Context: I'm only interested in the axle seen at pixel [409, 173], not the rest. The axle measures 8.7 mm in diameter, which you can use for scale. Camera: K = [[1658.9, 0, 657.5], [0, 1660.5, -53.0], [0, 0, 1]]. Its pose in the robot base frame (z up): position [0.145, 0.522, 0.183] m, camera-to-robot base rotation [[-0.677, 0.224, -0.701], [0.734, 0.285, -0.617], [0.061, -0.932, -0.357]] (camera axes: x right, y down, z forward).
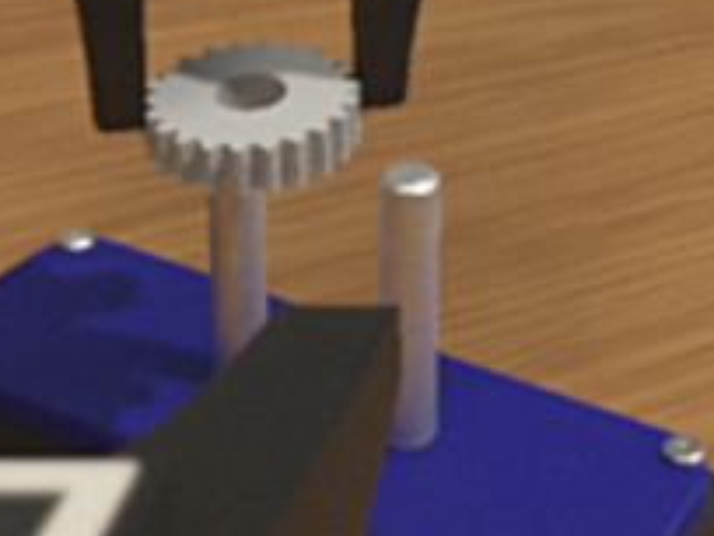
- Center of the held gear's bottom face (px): [254, 135]
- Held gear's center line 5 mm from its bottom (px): [252, 105]
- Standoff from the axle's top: 9.8 mm
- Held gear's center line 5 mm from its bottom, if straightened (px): [253, 103]
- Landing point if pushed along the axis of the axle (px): [255, 196]
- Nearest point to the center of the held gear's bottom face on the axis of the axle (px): [410, 114]
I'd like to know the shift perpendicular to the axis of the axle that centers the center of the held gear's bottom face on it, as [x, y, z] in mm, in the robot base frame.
[-20.7, 9.1, 0.0]
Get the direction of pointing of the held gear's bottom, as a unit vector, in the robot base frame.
[-0.07, -0.06, -1.00]
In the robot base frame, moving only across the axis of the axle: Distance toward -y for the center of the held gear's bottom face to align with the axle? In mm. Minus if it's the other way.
-9.1
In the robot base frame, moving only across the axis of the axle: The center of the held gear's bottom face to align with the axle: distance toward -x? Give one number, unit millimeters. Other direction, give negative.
+20.7
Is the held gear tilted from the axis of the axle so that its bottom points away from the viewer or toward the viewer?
Away
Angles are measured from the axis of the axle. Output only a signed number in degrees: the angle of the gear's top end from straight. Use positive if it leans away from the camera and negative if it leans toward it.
-5
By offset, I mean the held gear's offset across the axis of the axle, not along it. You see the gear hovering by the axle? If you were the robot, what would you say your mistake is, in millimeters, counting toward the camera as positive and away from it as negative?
+5.1 mm
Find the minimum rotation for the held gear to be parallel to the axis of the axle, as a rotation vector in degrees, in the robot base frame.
[4, -4, 0]
